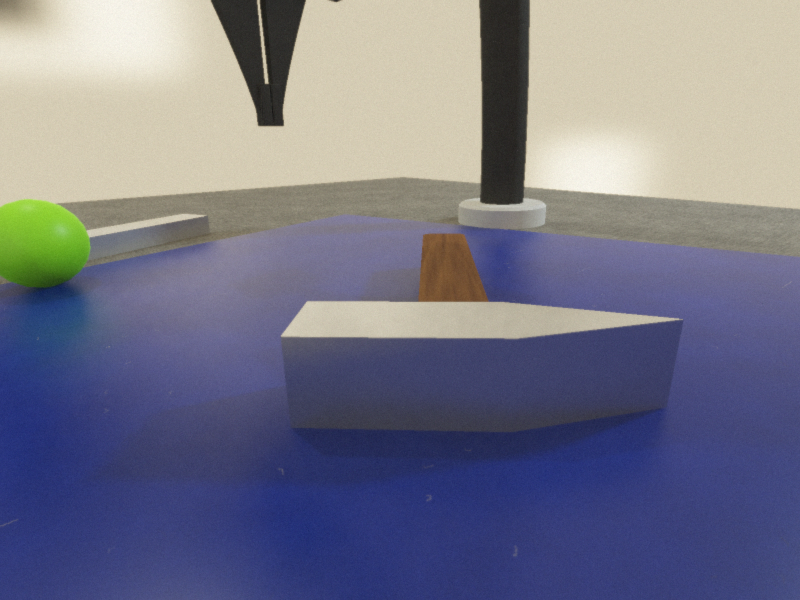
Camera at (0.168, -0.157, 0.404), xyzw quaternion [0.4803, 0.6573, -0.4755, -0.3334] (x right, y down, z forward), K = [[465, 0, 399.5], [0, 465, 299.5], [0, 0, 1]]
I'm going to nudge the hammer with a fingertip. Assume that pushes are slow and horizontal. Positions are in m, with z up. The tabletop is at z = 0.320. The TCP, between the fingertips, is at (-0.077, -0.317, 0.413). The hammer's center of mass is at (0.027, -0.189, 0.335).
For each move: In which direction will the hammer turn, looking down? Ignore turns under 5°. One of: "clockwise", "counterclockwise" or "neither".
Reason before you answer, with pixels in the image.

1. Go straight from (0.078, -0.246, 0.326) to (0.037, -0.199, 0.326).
Center of mass: (445, 352)
Path: (208, 430) to (409, 383)
The line of the push goes through the center of mass.
That leaves almost no lever to turn it.
Answer: neither
